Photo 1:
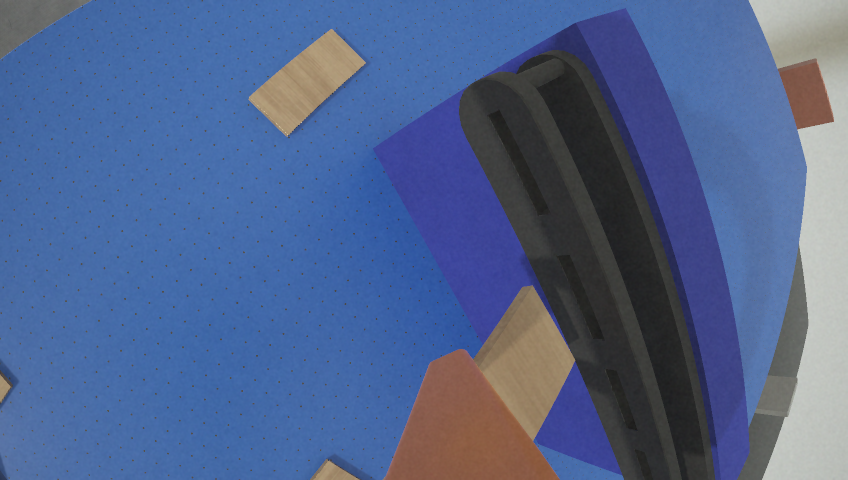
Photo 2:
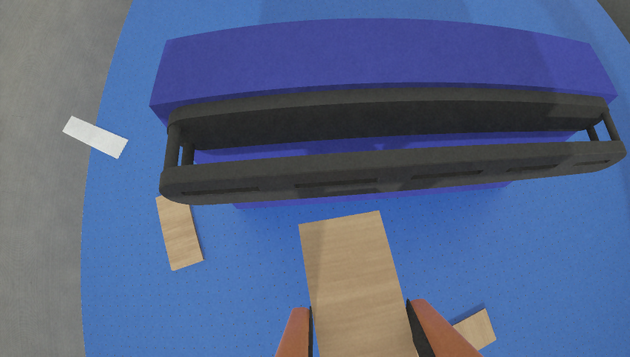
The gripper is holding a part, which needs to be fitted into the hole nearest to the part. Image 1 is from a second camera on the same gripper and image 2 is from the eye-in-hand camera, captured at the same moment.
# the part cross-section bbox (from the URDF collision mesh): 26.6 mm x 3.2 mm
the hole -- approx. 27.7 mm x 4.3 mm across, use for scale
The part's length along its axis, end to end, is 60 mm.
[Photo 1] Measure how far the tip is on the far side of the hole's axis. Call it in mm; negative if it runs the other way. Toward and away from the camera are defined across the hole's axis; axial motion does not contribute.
2

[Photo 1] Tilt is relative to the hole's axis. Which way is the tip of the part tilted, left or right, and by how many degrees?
Left, 11 degrees

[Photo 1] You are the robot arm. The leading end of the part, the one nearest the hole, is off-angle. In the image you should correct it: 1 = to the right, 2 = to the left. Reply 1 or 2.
1

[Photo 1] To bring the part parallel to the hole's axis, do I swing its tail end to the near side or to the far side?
Far side

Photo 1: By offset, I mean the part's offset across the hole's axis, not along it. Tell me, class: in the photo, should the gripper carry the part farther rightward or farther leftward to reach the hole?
It should carry it farther rightward.

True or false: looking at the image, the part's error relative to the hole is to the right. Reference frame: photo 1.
False
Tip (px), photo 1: (550, 325)
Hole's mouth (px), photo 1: (582, 299)
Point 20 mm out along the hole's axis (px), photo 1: (537, 348)
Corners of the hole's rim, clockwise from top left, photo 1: (557, 256), (569, 255), (604, 339), (592, 338)
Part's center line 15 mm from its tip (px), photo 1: (525, 368)
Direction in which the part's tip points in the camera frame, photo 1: [0.56, -0.57, 0.60]
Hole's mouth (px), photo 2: (336, 183)
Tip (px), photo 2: (338, 219)
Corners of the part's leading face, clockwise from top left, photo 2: (298, 223), (378, 209), (377, 214), (299, 227)
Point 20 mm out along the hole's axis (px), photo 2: (342, 243)
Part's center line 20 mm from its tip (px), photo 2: (351, 277)
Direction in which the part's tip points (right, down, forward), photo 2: [-0.16, -0.82, 0.54]
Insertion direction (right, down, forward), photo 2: [-0.07, -0.93, 0.37]
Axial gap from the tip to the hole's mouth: 11 mm
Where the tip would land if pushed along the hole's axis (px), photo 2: (335, 186)
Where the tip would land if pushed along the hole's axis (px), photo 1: (575, 298)
